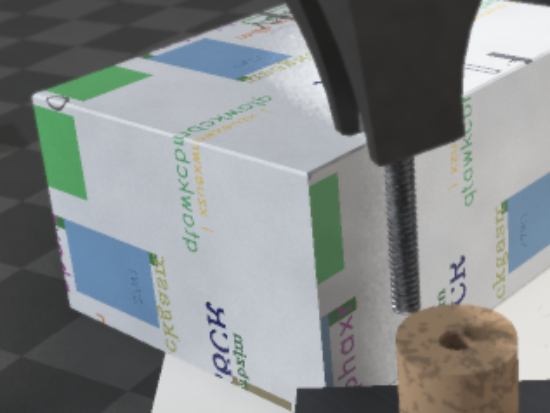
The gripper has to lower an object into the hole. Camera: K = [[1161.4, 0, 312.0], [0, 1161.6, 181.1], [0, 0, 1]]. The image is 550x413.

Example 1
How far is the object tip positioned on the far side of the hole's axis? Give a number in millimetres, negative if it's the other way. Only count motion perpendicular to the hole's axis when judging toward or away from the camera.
1
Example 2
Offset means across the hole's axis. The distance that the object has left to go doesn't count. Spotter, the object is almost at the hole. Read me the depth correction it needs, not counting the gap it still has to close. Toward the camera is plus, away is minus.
+1 mm
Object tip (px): (406, 308)
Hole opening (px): (457, 340)
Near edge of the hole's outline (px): (458, 348)
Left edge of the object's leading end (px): (392, 308)
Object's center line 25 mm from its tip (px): (399, 171)
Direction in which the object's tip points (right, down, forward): [0.08, 0.91, 0.40]
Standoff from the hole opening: 6 mm
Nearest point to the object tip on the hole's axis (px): (456, 309)
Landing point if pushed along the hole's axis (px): (407, 338)
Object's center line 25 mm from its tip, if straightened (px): (399, 171)
